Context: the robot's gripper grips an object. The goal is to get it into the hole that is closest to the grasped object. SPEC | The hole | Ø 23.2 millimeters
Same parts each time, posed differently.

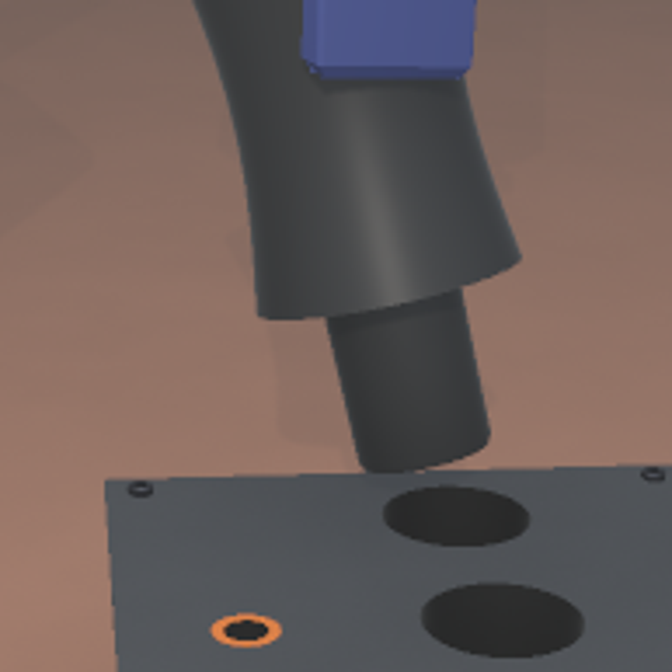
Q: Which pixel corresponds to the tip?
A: (425, 453)

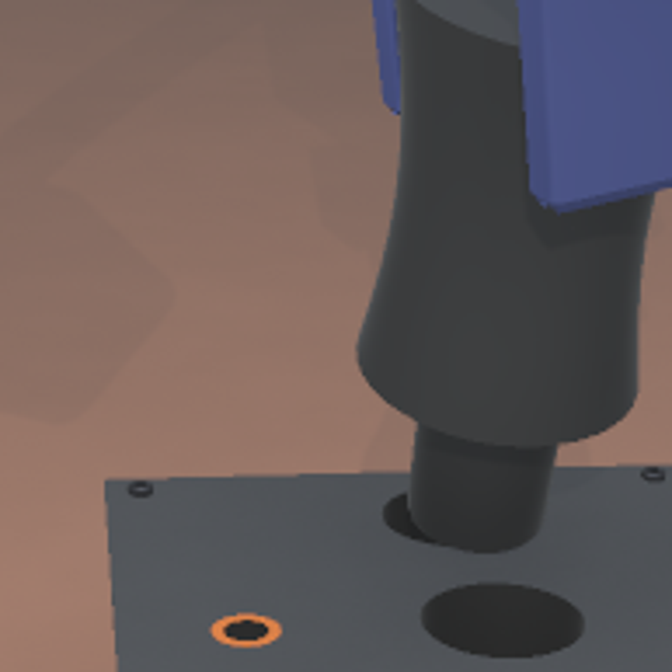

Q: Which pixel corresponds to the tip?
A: (475, 512)

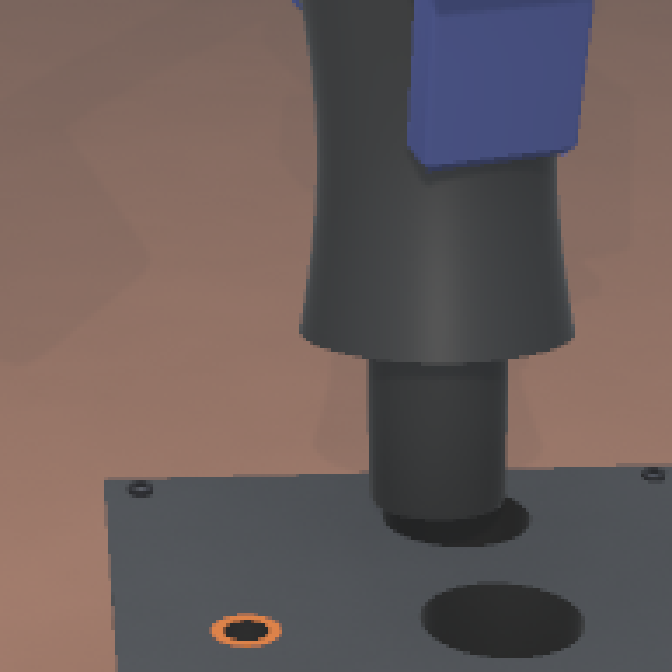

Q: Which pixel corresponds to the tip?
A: (438, 499)

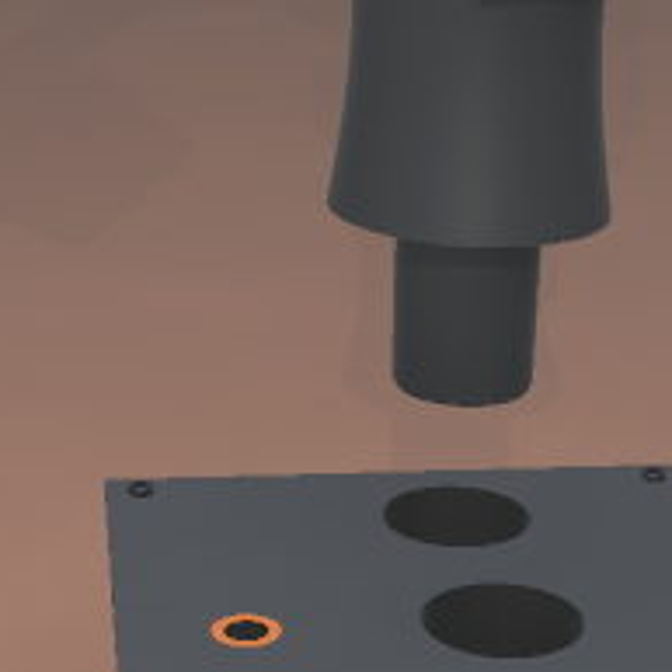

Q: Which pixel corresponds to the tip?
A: (462, 382)

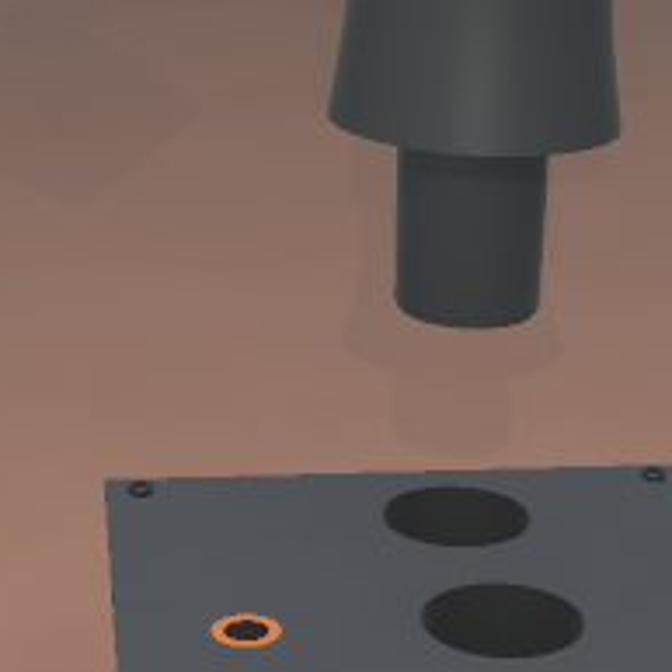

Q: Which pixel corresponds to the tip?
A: (466, 306)

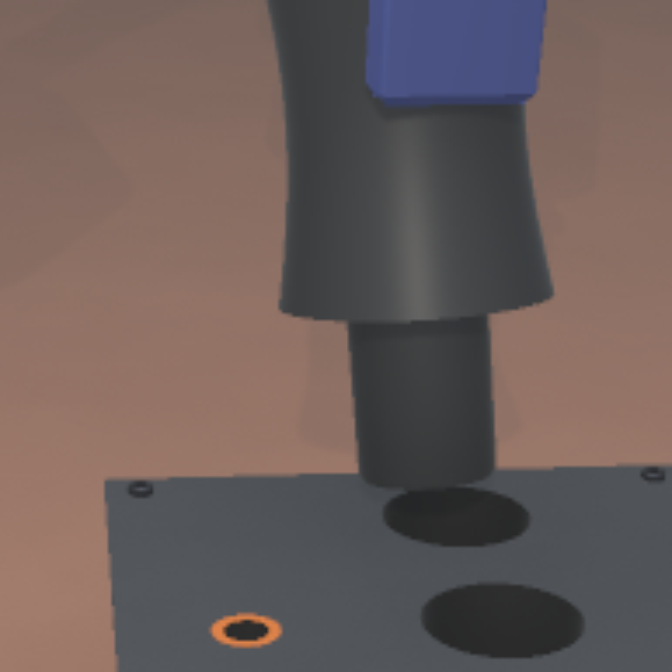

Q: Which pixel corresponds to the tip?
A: (427, 474)

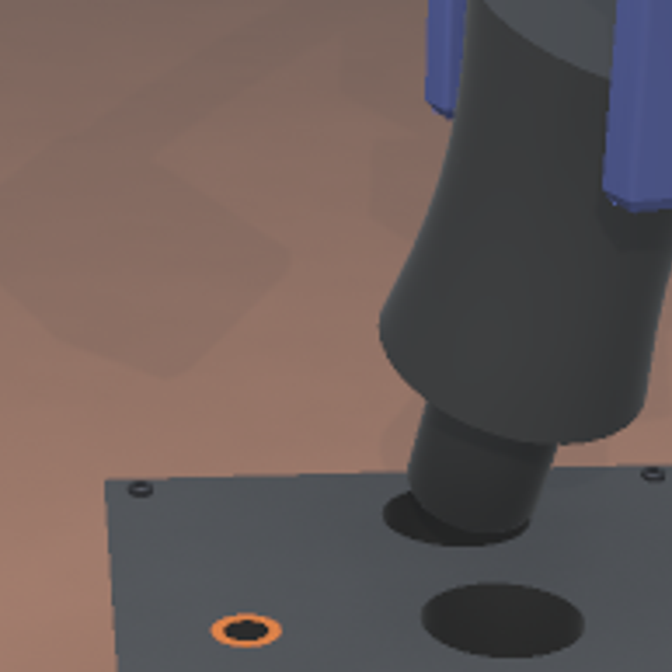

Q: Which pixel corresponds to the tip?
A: (471, 489)

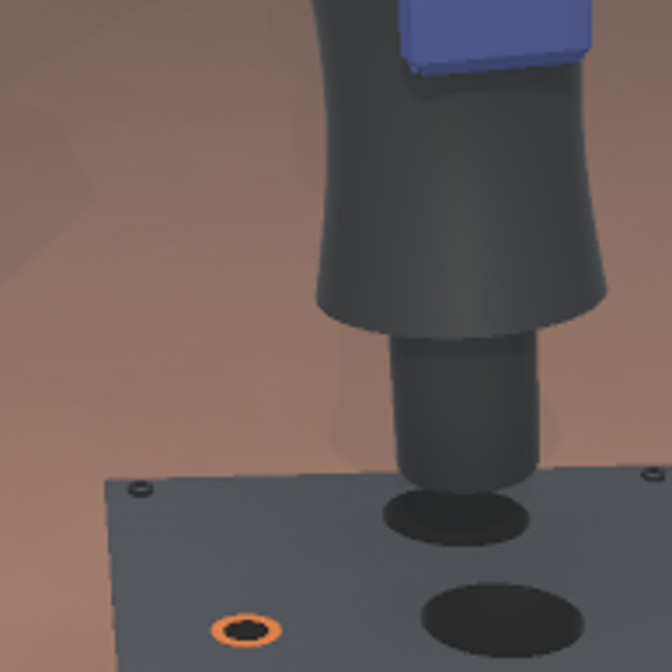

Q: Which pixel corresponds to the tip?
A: (468, 466)
